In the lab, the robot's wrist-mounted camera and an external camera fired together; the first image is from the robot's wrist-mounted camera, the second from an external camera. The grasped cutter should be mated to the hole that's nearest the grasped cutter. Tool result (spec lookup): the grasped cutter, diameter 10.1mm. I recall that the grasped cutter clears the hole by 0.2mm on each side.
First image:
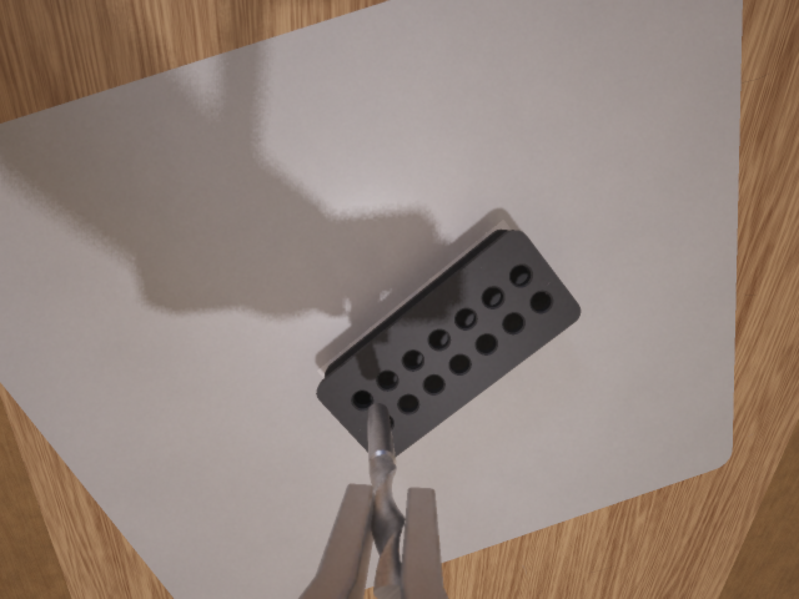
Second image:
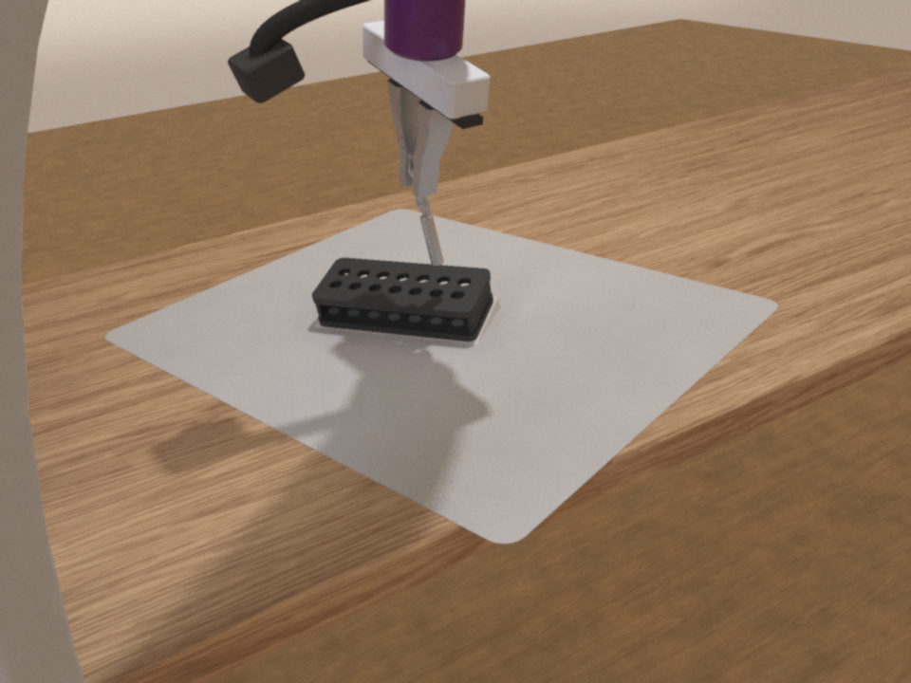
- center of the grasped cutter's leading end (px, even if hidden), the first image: (377, 412)
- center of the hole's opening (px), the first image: (387, 380)
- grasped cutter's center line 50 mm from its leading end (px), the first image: (383, 476)
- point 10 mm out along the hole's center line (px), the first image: (386, 388)
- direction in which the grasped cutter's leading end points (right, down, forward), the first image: [-0.10, -0.16, 0.98]
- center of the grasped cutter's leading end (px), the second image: (437, 263)
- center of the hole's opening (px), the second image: (436, 292)
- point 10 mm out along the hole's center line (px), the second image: (434, 282)
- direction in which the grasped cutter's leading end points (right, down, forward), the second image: [0.19, 0.80, 0.57]
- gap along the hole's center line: 28.4 mm
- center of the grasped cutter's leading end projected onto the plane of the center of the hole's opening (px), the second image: (442, 292)
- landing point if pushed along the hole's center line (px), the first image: (380, 387)

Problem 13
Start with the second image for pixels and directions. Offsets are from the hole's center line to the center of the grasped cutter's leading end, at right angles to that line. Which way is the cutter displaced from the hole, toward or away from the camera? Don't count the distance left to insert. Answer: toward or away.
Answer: toward

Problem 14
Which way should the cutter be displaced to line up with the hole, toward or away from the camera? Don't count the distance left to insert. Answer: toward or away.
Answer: away

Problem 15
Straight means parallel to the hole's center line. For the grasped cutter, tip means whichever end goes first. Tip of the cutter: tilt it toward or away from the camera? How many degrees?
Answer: Away, 4°

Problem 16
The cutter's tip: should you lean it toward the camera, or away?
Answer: away

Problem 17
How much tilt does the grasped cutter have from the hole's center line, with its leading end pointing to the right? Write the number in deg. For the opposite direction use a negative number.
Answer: 4

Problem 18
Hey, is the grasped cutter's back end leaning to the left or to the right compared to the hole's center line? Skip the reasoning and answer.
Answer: left

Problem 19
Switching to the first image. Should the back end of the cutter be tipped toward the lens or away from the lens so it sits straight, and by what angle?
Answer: Away from the lens, 2°
